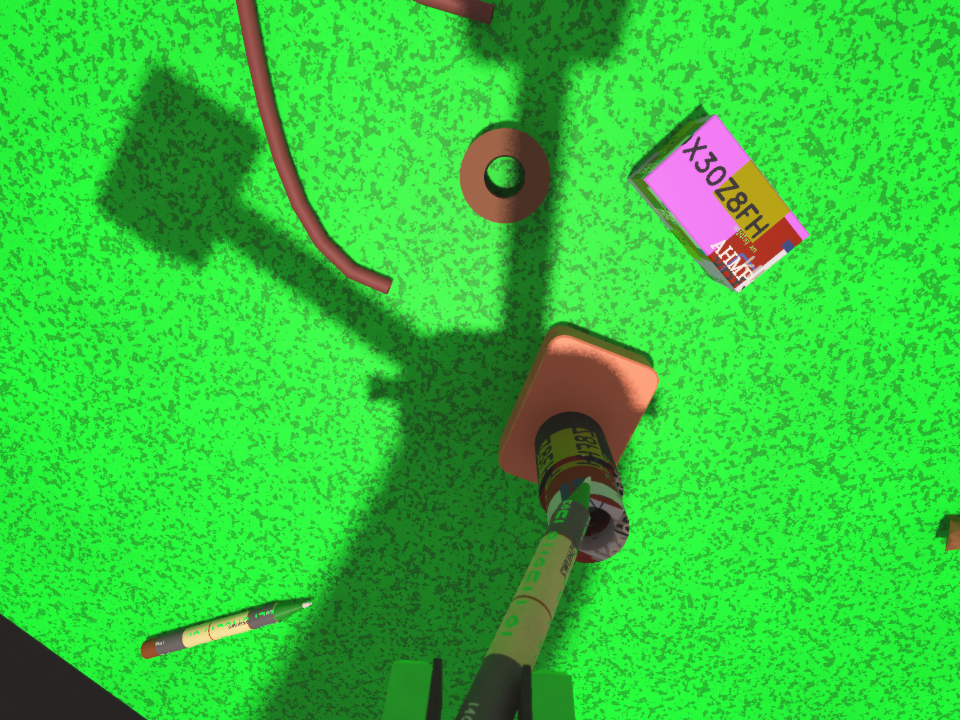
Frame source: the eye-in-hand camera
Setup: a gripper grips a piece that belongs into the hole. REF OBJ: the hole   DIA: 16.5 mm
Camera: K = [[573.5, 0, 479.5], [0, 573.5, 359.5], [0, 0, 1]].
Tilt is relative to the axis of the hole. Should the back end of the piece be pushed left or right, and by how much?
Right, 20.8°

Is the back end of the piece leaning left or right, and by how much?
Left, 20.8°

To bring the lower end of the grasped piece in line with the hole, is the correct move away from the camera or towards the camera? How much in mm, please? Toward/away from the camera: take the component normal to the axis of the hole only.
Away, 19.9 mm

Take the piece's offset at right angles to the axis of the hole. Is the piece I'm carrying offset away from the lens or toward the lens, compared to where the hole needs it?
It's offset toward the lens.

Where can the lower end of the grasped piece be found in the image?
(589, 477)

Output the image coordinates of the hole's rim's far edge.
(594, 551)

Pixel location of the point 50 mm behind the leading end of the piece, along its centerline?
(539, 592)

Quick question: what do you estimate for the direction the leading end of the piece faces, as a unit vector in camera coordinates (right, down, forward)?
[0.39, -0.36, 0.85]

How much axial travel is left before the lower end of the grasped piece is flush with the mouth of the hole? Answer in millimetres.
2.7 mm

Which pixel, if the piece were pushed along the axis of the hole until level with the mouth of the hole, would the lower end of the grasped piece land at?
(588, 473)

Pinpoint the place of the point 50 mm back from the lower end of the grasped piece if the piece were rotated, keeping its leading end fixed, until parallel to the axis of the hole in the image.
(619, 590)
